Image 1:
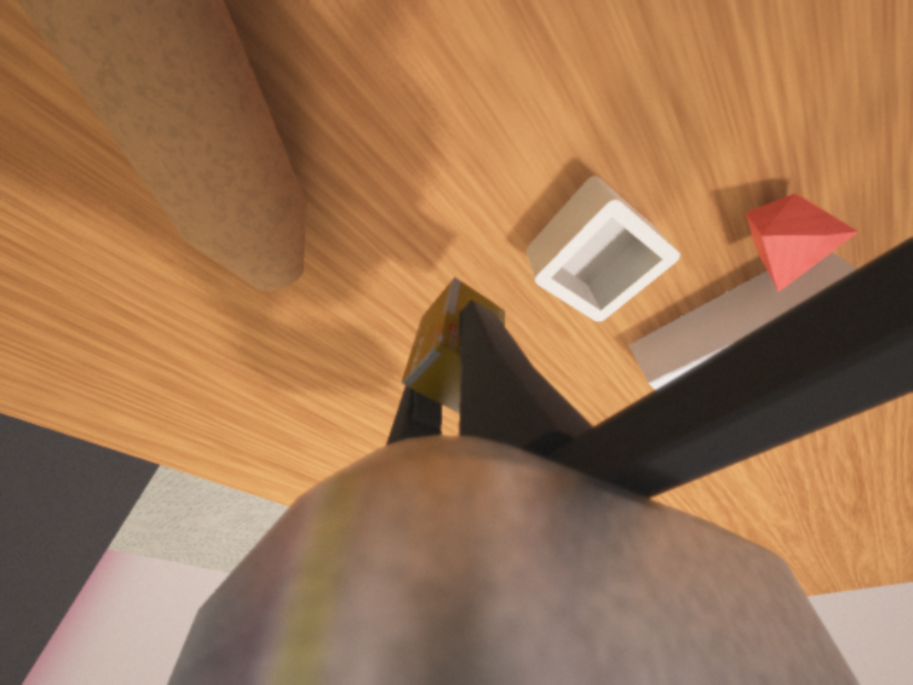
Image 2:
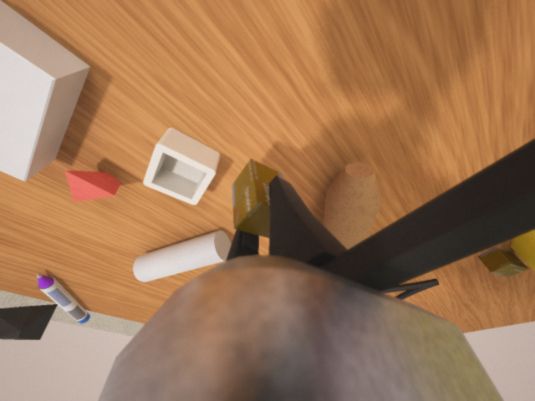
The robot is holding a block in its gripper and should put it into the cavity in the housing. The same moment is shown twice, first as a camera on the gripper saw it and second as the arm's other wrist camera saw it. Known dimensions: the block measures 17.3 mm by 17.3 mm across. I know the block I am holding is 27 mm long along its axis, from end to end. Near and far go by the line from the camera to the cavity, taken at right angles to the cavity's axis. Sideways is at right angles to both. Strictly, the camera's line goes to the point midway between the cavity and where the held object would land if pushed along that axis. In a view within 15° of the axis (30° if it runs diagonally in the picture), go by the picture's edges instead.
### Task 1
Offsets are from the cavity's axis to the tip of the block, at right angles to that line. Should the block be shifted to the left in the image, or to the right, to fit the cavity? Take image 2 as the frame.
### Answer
It should be shifted to the left.
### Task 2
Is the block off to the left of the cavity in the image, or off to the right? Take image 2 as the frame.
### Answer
It's off to the right.
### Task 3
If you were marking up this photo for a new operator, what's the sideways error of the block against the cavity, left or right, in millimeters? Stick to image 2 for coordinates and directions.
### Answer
Right, 37.1 mm
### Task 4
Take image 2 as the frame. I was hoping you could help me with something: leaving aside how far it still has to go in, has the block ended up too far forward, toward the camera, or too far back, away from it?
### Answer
forward
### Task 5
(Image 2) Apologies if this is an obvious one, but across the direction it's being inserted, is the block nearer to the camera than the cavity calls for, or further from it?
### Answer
nearer
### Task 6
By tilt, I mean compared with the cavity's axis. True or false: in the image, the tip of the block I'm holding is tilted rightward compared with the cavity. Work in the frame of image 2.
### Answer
False
